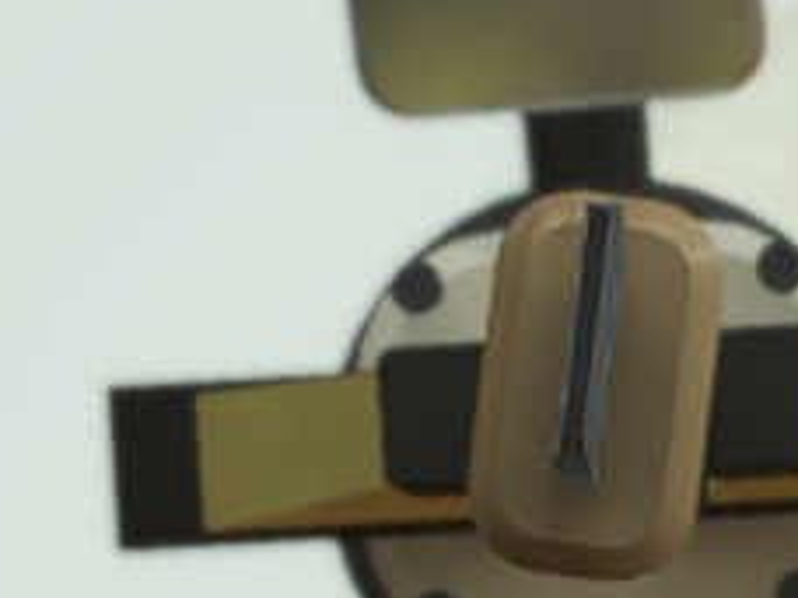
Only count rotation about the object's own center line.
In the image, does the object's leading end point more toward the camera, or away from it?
Toward
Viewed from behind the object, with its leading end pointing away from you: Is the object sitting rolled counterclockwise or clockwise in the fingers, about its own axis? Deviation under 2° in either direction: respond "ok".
Counterclockwise
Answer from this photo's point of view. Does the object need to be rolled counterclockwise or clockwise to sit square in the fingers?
Counterclockwise
